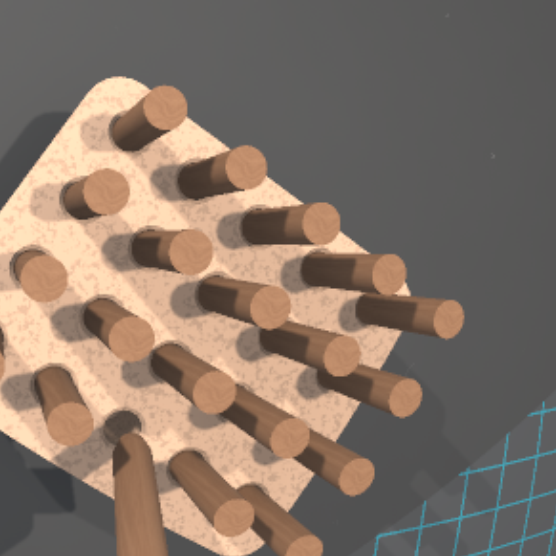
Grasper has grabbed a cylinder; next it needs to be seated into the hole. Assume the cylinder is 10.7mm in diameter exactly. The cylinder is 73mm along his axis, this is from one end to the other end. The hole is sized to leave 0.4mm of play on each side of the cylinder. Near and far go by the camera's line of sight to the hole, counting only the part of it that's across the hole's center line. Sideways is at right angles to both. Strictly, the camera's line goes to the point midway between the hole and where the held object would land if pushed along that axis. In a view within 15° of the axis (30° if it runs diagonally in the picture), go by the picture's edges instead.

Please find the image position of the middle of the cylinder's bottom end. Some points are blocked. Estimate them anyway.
[131, 444]
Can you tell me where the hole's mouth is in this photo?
[123, 429]
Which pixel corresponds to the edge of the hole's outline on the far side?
[133, 444]
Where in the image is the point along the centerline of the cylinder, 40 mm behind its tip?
[139, 527]
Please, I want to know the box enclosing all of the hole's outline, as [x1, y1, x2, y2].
[103, 411, 142, 447]
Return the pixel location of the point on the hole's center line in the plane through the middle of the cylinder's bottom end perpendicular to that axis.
[130, 440]
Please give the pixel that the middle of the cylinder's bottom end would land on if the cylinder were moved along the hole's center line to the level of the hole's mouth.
[123, 433]
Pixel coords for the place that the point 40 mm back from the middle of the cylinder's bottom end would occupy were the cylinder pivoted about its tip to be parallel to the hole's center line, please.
[166, 494]
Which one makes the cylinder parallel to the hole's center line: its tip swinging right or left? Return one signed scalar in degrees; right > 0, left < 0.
-13
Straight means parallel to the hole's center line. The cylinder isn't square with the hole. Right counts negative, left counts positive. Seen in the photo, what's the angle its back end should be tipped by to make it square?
-13°
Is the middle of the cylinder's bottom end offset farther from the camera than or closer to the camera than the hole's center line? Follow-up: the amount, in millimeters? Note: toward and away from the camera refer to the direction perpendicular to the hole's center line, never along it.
Farther, 1.1 mm
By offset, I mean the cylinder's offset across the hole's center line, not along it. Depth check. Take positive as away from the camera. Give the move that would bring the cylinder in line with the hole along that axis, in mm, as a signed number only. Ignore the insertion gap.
-1.1
